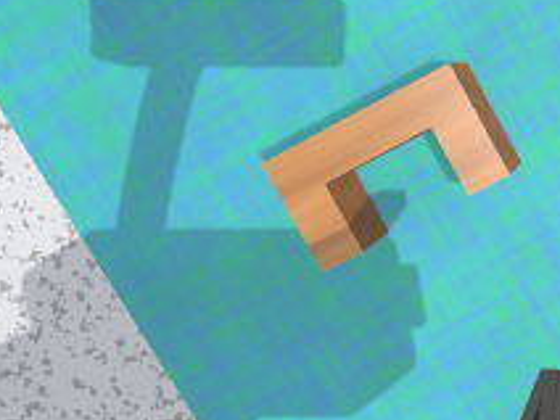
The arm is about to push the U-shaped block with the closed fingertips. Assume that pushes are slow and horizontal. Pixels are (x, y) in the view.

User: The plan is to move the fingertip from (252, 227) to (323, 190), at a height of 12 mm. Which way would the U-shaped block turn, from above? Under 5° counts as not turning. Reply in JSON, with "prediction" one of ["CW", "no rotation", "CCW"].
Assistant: {"prediction": "no rotation"}
